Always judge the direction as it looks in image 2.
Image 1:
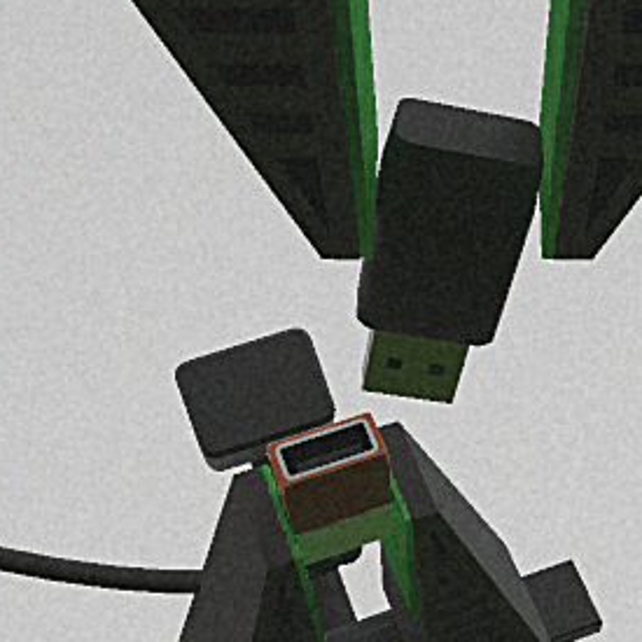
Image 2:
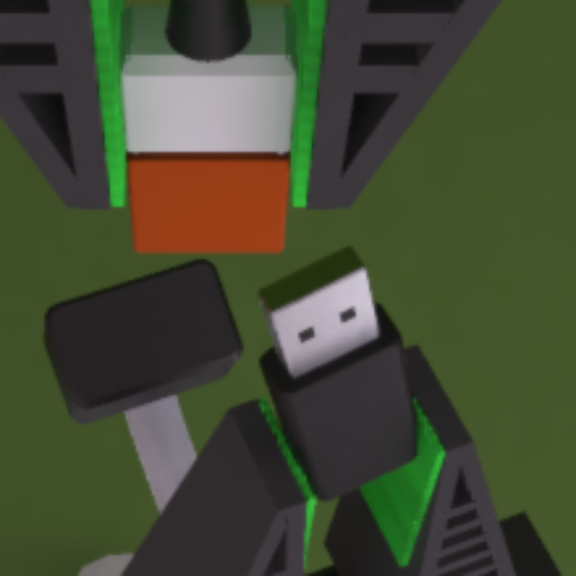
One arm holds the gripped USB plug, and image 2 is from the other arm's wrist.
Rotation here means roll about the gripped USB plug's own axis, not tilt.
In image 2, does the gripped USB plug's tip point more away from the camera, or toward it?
Toward
